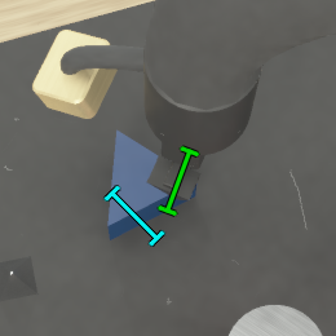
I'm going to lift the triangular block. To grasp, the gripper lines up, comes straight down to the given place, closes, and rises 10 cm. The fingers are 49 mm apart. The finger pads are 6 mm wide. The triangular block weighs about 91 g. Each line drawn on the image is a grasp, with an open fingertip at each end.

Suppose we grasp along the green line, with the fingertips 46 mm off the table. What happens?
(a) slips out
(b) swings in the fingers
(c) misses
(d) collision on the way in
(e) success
c
